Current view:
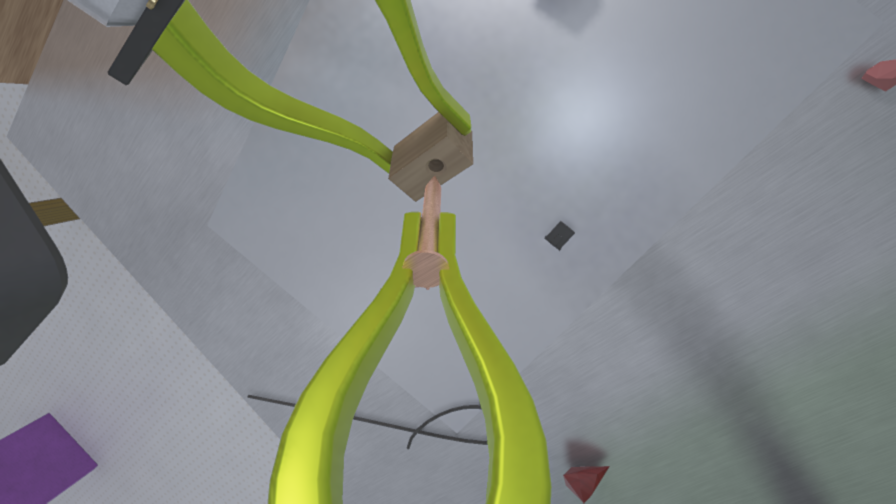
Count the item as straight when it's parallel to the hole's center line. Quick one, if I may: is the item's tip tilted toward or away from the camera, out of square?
Away

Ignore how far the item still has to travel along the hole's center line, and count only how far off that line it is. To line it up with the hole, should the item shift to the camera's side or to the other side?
the other side

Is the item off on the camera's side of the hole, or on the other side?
the camera's side
